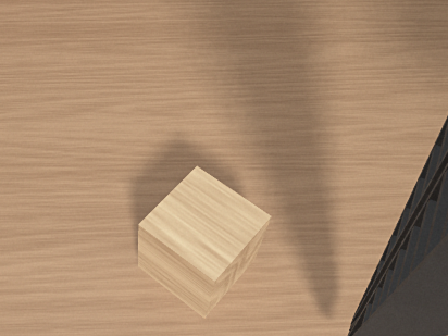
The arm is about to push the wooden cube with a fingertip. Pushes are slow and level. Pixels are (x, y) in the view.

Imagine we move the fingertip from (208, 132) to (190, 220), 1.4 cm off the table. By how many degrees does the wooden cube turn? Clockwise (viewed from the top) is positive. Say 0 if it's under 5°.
-23
